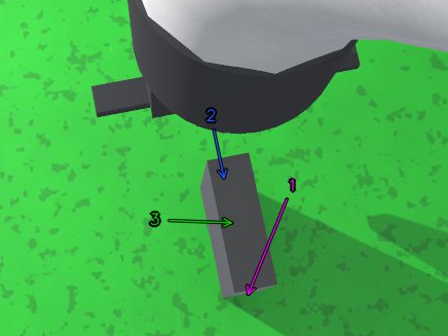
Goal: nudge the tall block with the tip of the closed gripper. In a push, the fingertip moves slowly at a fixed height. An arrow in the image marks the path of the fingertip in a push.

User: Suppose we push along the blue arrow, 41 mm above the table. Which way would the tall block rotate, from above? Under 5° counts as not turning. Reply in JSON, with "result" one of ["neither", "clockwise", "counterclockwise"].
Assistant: {"result": "neither"}
